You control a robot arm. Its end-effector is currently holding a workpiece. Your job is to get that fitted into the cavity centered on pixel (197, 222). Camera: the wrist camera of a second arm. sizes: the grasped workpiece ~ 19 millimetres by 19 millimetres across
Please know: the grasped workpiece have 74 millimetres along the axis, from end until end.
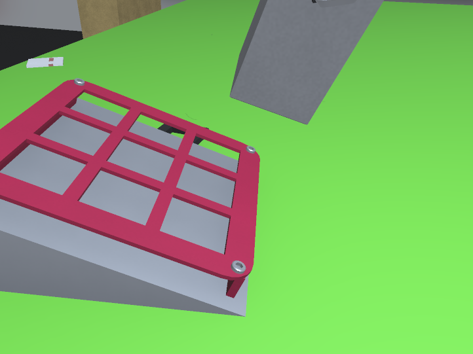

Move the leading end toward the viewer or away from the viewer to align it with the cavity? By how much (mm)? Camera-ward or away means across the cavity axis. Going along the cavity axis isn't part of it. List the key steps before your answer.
Leading end at (271, 88), cavity at (197, 222)
Gap along the axis ≈ 57.9 mm
Pushed straight in, it lands at (194, 254)
Its miss has a component of 30.4 px toward the viewer
Scale that way ≈ 1.82 px/mm
Offset = 30.4 / 1.82 = 16.7 mm
=> 16.7 mm away

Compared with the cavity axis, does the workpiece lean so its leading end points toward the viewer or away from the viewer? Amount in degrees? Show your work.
If it were straight, the workpiece would be seen about 74° from end-on
It's seen about 60° from end-on
Its back end leans 74 - 60 = 14° toward the viewer, so its leading end points away from the viewer
=> 14 degrees away

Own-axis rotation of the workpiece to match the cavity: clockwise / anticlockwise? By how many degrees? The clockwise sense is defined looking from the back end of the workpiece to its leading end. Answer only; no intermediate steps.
3 degrees clockwise

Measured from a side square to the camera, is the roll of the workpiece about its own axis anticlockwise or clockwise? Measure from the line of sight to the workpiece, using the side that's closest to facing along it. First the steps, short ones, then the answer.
Across its leading end, its midline runs from (234, 75) to (307, 102)
Square to the camera, that would run from (235, 71) to (306, 106)
So it's rolled about 10° anticlockwise
=> Anticlockwise
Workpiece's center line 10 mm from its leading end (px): (289, 51)
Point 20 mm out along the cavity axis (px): (217, 177)
